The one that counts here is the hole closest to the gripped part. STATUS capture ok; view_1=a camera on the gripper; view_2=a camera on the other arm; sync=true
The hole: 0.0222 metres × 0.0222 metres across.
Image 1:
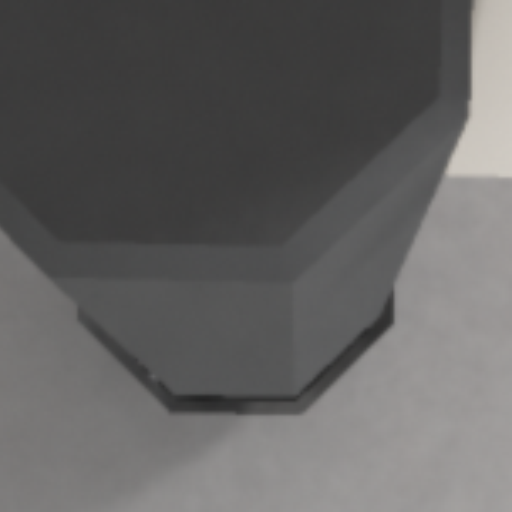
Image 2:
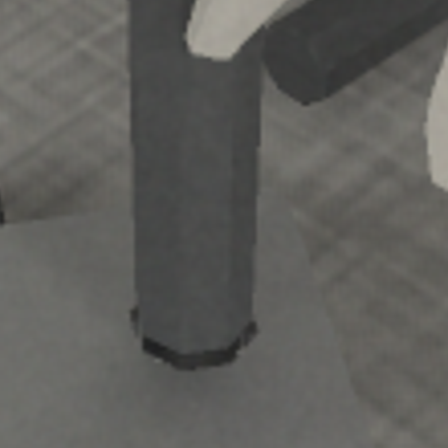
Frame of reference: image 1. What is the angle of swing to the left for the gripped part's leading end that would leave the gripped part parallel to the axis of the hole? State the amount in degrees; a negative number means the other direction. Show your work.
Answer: Leading end at (238, 255)
50 mm back along its center line: (218, 166)
If it were straight, that would be at (271, 166)
The difference has a component of 52.9 px to the left
At about 17.88 px/mm, that's 52.9 / 17.88 = 3.0 mm
Its rear end leans asin(3.0 / 50) = 3° that way, so its leading end points to the right
Answer: +3
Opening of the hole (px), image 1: (237, 257)
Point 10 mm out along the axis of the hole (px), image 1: (242, 243)
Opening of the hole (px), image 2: (193, 321)
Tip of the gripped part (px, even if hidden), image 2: (193, 316)
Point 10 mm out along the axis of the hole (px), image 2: (194, 288)
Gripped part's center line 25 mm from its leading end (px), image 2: (194, 223)
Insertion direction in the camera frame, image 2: [0.07, 0.65, 0.76]
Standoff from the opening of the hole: 1.7 mm
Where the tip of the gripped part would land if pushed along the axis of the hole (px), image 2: (193, 321)
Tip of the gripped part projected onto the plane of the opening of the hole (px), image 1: (237, 257)
